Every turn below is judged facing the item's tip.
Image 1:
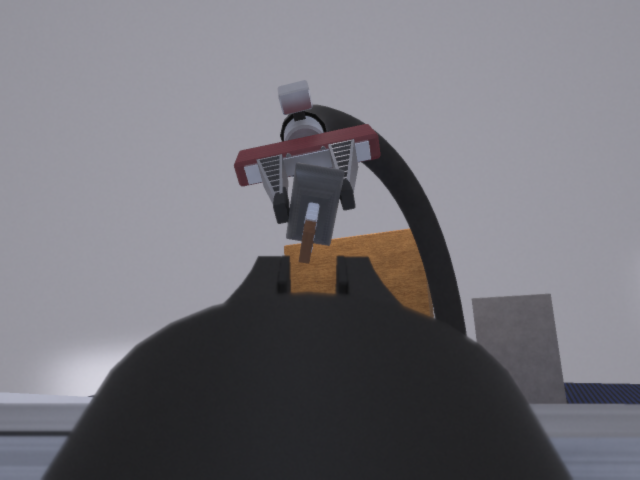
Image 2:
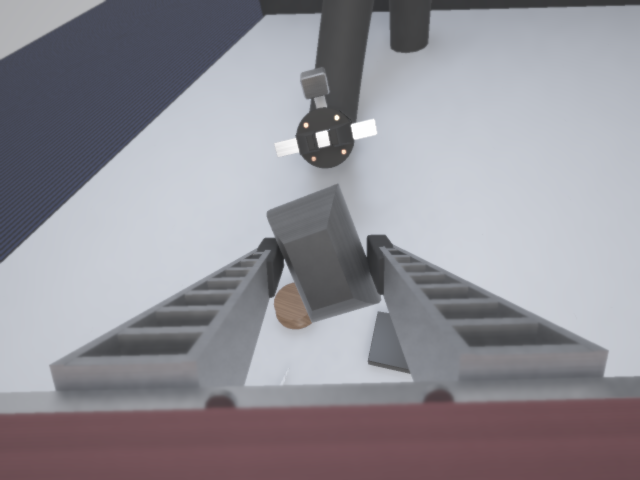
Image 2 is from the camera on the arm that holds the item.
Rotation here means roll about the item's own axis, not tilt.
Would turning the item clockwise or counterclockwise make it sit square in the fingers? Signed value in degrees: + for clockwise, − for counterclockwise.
-20

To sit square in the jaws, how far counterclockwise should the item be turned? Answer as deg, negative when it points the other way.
20
